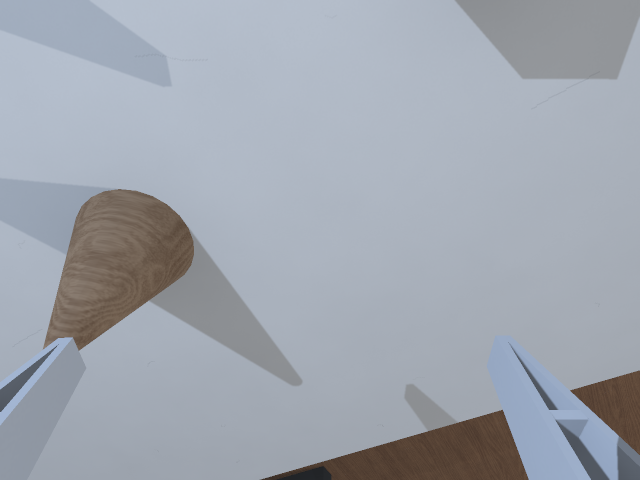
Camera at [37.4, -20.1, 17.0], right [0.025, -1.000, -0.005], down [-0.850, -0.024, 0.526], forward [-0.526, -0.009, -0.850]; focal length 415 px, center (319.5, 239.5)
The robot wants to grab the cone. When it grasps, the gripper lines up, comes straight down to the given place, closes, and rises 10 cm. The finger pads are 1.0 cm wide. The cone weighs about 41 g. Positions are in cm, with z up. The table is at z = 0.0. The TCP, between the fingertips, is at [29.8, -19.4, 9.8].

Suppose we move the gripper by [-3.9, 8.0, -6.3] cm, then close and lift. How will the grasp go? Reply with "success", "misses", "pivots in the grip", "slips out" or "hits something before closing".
success

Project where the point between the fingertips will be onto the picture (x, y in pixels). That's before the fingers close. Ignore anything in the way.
[105, 299]

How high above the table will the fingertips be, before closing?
3.5 cm

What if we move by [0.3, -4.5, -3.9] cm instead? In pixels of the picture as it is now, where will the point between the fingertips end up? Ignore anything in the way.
[433, 257]

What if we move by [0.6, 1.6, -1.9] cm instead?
[231, 281]

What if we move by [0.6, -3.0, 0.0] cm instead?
[412, 336]

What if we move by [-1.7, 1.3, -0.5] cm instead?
[240, 381]

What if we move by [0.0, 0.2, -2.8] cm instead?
[285, 281]

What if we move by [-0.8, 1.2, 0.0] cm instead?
[239, 374]
